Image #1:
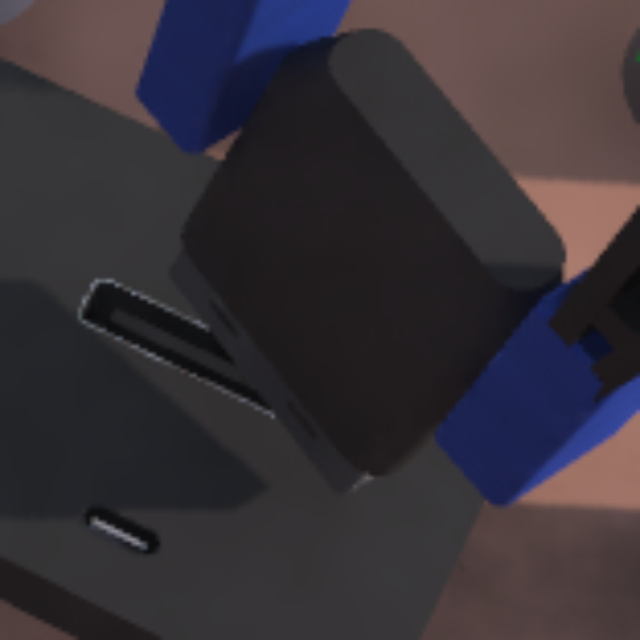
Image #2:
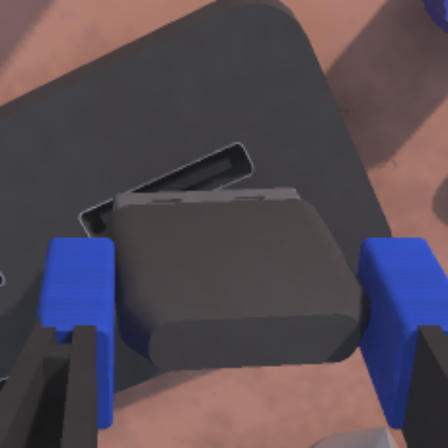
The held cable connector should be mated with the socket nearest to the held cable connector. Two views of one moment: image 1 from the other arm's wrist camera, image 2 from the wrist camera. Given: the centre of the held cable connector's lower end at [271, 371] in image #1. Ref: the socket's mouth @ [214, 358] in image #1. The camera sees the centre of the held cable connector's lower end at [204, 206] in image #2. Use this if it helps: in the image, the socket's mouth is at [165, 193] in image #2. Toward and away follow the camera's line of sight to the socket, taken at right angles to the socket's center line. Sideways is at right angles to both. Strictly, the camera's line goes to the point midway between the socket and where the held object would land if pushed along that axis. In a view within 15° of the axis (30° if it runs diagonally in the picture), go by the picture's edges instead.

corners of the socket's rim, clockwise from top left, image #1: [100, 277], [354, 400], [333, 442], [76, 317]
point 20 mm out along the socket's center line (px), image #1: [266, 259]
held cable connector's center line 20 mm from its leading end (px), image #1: [341, 285]
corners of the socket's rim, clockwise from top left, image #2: [78, 215], [240, 142], [254, 171], [94, 243]
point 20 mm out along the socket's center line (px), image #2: [167, 242]
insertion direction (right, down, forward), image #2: [0.02, -0.42, 0.91]
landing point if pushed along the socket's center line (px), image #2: [202, 191]
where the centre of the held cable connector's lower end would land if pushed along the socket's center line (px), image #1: [255, 399]

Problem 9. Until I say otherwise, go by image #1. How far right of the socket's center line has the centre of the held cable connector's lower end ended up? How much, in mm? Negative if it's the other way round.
6.3

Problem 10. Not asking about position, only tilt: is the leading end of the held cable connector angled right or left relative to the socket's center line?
left

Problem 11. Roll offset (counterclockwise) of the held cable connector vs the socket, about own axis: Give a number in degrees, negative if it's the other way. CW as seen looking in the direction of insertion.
-26.7

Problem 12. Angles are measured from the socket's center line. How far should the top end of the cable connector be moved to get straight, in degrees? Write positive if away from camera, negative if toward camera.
+3.3°

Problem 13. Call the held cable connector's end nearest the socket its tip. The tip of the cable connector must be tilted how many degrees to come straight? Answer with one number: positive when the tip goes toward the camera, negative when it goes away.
+3.3°

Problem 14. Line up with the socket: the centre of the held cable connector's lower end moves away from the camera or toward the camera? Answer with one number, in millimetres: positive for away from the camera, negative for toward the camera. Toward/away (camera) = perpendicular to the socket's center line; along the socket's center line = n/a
2.6

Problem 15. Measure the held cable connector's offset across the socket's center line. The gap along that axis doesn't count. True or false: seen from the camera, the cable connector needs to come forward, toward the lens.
False

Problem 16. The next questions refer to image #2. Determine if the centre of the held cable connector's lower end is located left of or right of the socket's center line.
right

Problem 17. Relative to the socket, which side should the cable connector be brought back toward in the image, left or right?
Left
